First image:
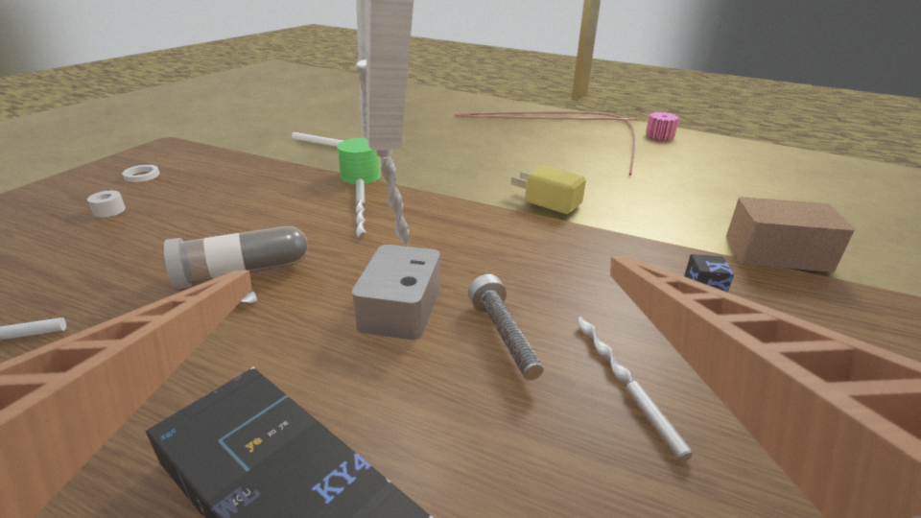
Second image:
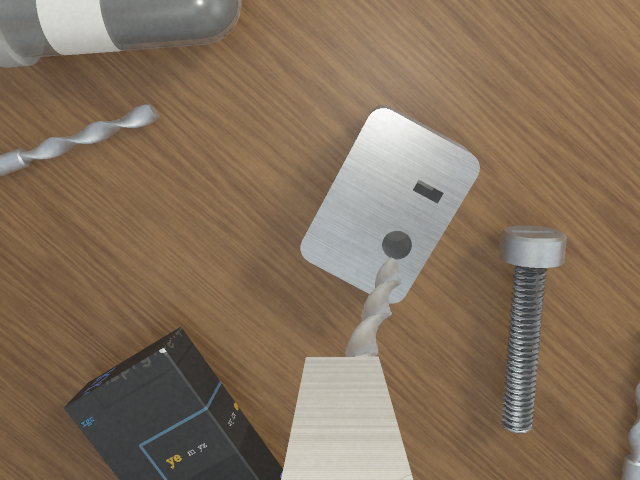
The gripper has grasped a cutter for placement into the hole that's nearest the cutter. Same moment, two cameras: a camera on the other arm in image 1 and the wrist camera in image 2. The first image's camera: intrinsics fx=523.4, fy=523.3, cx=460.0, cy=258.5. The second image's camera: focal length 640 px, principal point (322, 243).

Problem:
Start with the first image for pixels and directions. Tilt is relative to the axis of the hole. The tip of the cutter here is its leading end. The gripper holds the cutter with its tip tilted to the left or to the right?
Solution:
The tip is tilted to the right.

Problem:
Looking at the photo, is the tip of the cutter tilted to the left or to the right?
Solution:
To the right.

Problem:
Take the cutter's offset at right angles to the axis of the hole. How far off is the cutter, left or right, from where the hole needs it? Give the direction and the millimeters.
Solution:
1 mm left

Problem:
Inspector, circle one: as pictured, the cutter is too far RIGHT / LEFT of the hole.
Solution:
Left

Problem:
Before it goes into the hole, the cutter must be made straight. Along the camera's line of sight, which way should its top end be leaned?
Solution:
Away from the camera

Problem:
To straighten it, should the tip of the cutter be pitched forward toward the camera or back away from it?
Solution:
The tip should be pitched forward toward the camera.
